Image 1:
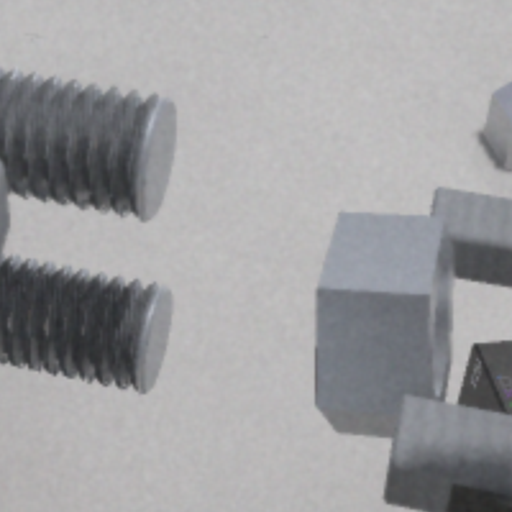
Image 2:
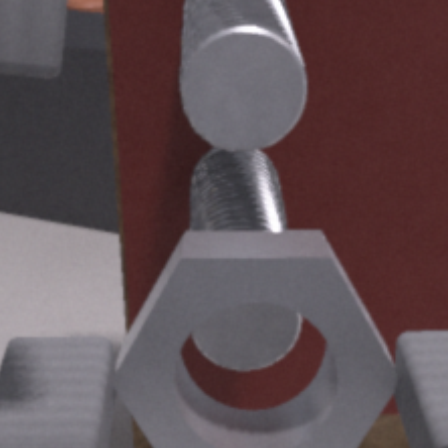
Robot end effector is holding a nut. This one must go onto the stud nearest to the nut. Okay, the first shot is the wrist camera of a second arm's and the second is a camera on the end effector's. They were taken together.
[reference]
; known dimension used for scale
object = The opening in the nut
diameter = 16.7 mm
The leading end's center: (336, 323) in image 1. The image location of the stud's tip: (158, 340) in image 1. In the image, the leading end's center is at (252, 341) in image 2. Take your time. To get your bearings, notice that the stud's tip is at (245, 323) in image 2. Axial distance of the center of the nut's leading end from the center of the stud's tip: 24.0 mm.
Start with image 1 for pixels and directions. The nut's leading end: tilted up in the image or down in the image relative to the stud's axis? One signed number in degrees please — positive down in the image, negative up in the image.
7
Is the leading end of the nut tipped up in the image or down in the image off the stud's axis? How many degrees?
down, 7 degrees
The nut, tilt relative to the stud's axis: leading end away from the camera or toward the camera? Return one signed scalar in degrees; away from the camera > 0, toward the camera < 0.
9
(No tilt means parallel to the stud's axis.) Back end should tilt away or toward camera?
away
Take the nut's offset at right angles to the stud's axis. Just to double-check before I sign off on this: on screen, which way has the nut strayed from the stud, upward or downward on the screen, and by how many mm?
Upward, 7 mm
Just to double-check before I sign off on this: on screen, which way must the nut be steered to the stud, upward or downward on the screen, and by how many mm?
Downward, 7 mm
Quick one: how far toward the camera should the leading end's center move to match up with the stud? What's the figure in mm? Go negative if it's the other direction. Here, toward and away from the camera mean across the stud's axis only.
-7
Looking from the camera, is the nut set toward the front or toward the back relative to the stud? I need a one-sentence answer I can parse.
It is set toward the front.
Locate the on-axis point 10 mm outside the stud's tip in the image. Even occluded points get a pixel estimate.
(228, 355)
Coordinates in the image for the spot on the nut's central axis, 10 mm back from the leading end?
(413, 329)
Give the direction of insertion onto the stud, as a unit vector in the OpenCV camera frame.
[-0.97, -0.18, 0.15]
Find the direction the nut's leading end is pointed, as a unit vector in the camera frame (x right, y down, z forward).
[-0.96, -0.04, 0.29]
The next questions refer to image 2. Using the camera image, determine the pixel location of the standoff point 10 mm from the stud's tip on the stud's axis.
(248, 359)
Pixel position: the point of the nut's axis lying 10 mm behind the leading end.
(254, 370)
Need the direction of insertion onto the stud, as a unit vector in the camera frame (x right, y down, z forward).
[-0.01, -0.51, 0.86]
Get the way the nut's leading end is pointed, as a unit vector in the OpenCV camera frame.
[0.02, -0.33, 0.94]
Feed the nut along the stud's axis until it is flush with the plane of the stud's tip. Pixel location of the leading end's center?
(245, 255)
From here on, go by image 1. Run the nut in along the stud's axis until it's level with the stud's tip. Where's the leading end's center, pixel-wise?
(159, 287)
